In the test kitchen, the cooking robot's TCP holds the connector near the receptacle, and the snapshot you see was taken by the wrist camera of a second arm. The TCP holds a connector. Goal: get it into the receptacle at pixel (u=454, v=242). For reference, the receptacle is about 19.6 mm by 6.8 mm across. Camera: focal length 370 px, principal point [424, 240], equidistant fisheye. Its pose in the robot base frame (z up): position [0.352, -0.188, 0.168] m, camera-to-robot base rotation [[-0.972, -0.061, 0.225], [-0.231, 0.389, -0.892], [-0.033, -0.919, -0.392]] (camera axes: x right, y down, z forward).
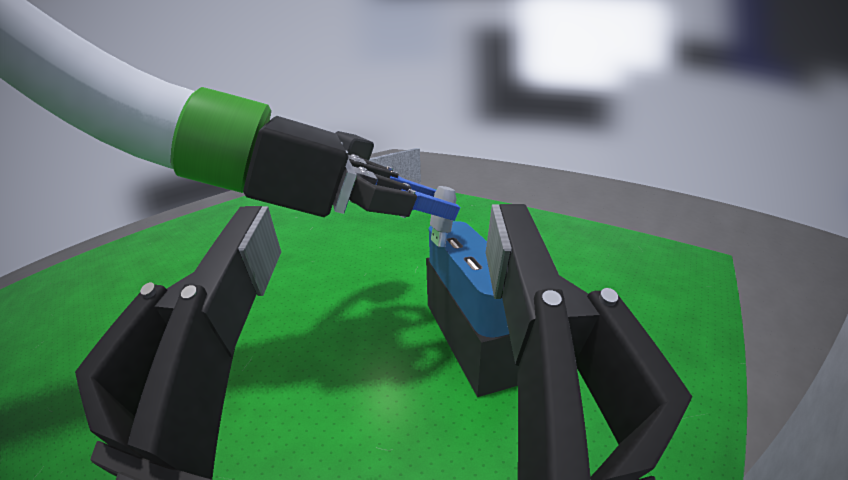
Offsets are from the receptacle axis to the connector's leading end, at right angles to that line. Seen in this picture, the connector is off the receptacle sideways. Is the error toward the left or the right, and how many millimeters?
Toward the left, 12.9 mm
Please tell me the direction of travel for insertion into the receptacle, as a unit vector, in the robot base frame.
[0.00, 0.00, -1.00]
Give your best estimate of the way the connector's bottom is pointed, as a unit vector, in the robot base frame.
[0.14, 0.16, -0.98]
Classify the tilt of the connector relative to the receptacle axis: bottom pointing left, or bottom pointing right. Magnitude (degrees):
10° left
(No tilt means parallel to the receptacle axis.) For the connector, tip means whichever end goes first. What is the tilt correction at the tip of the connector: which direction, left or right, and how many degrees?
Right, 10°
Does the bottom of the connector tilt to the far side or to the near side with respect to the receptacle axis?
Near side
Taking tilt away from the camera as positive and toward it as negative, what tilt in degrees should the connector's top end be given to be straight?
-8°
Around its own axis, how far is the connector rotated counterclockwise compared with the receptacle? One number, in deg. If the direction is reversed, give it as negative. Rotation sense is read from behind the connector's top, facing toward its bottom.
1
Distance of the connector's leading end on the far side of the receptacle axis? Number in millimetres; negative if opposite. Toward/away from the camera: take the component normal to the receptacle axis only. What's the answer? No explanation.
-2.9
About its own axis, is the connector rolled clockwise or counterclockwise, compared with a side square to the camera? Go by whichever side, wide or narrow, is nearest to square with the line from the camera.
Counterclockwise
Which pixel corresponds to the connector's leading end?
[437, 243]
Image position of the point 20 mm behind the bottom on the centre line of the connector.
[441, 217]
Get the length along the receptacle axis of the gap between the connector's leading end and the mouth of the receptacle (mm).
1.3
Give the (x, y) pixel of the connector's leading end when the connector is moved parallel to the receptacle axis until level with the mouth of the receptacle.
[437, 244]
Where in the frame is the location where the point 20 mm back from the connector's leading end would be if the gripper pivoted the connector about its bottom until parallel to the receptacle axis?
[437, 218]
